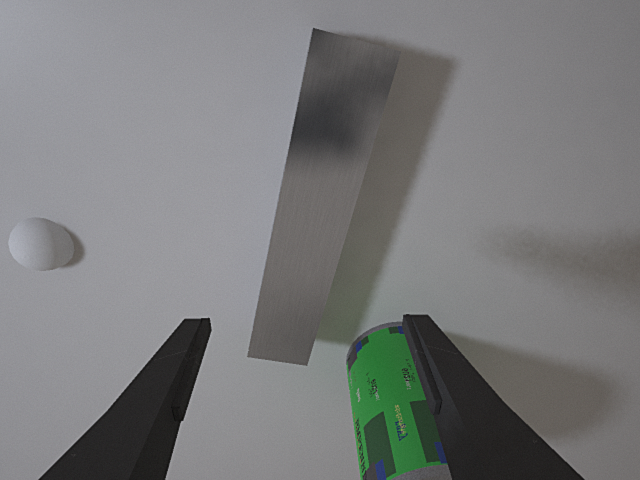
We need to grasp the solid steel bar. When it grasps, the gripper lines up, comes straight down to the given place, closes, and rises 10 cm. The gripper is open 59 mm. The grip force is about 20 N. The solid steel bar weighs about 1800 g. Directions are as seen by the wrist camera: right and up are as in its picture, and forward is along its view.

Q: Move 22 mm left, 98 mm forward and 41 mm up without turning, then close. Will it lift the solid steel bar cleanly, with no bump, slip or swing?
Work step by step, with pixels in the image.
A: Open fingertips: (220, 212) and (325, 211)
Their height above the table: 16 mm
Way in: a finger hits the solid steel bar at (327, 219).
Answer: No

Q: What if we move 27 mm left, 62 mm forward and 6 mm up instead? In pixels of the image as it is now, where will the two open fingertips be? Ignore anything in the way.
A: (189, 280) and (316, 279)

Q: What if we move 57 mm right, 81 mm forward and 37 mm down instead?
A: (365, 360) and (478, 357)

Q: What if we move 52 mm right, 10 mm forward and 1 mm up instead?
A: (377, 314) and (551, 311)

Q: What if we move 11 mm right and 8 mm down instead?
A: (245, 348) and (436, 344)
